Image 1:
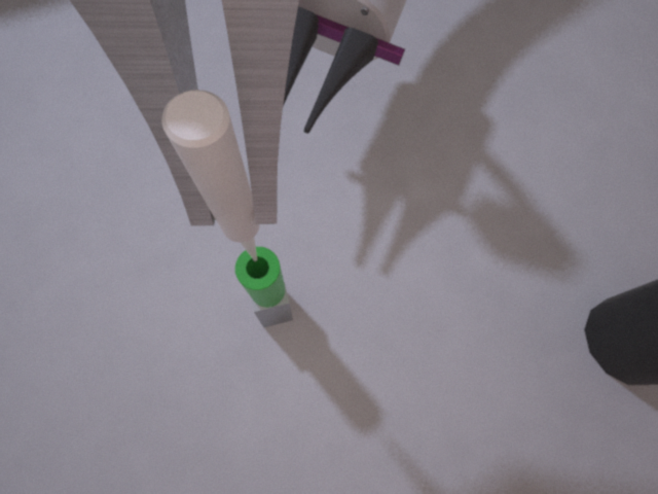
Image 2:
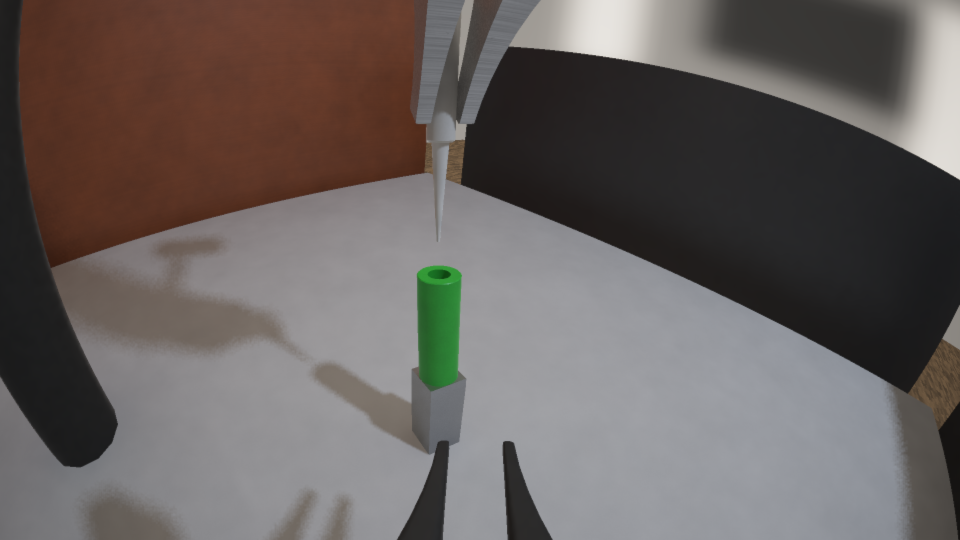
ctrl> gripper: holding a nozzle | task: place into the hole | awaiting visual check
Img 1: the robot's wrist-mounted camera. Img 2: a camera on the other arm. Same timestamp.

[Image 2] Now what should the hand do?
It's lined up and straight, so push it straight in.
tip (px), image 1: (255, 259)
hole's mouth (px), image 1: (257, 267)
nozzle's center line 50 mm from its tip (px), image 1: (239, 221)
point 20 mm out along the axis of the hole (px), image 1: (252, 257)
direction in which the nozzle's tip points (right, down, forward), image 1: [-0.07, 0.27, 0.96]
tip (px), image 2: (438, 241)
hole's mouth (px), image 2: (439, 274)
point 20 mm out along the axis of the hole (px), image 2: (440, 234)
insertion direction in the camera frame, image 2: [-0.06, 0.91, 0.41]
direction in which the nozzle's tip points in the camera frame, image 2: [-0.05, 0.91, 0.41]
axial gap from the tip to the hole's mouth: 1.7 cm
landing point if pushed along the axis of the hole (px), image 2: (437, 274)
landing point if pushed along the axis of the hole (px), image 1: (259, 267)
